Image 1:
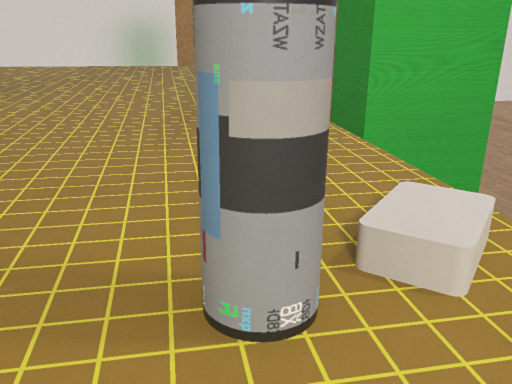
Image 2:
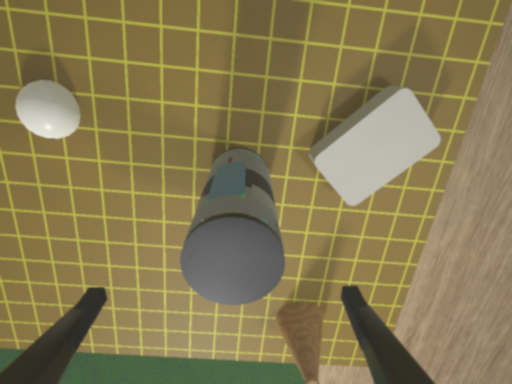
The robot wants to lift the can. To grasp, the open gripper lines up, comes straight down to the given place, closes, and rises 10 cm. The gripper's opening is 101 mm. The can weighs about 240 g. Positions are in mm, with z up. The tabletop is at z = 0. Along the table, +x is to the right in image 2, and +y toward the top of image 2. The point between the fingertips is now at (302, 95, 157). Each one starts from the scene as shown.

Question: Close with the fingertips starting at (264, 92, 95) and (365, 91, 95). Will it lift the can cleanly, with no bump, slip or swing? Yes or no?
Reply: Yes

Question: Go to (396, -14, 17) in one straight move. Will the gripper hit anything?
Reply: No

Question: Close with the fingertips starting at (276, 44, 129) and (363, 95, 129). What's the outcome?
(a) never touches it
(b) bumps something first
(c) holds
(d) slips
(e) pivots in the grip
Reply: d

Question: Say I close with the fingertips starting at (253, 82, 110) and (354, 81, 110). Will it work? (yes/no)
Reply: yes

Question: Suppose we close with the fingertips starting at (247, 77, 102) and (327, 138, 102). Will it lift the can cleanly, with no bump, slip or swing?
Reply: No.
